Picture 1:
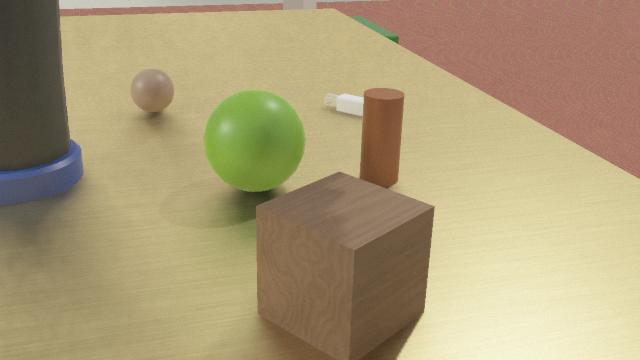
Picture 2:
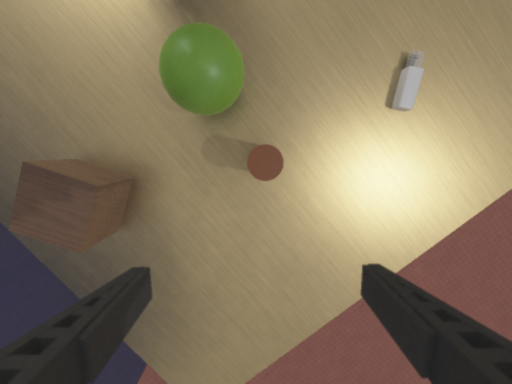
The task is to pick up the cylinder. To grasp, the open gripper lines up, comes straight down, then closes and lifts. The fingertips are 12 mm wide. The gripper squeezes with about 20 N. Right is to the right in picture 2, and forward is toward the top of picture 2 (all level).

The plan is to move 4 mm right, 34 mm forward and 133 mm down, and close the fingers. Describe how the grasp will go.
It's held firmly, and lifts cleanly.
